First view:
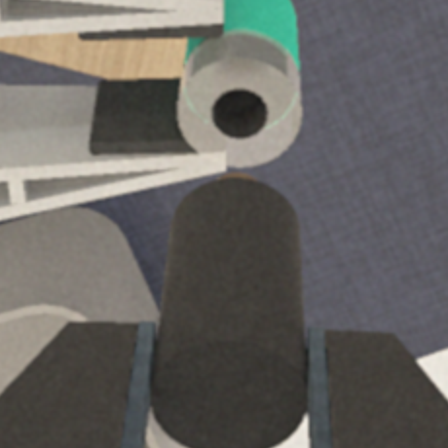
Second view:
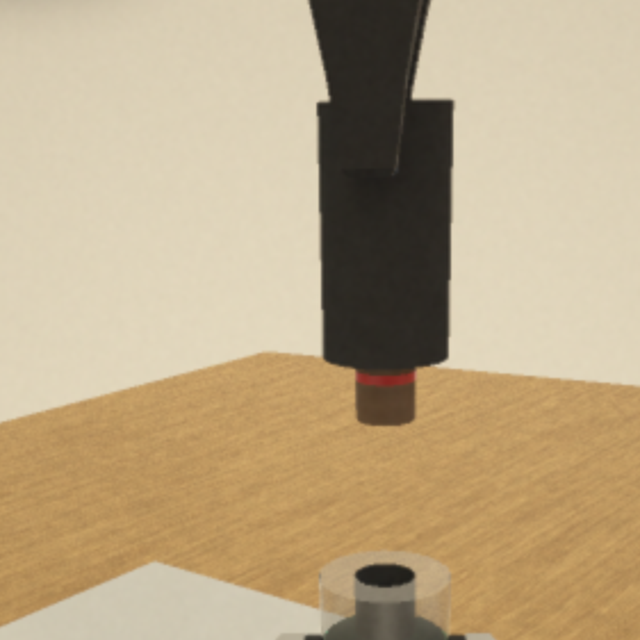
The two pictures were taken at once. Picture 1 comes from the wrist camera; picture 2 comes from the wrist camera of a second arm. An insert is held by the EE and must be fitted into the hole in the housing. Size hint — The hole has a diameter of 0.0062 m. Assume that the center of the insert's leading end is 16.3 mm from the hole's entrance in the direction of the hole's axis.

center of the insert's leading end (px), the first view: [236, 196]
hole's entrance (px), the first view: [239, 114]
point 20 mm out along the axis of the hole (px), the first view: [235, 217]
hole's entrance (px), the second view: [384, 575]
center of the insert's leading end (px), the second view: [385, 419]
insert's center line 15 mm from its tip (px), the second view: [385, 258]
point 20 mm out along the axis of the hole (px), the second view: [384, 380]
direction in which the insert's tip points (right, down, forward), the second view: [0.01, 0.93, 0.36]
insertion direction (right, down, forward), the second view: [0.02, 0.93, 0.36]
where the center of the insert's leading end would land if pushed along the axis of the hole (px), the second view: [386, 575]
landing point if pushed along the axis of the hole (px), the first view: [239, 115]
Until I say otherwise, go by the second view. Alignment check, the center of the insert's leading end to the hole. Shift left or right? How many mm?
0 mm
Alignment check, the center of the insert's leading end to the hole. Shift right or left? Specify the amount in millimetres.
0 mm
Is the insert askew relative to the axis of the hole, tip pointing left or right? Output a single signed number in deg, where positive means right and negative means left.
0
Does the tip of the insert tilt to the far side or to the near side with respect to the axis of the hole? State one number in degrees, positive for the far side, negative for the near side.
0
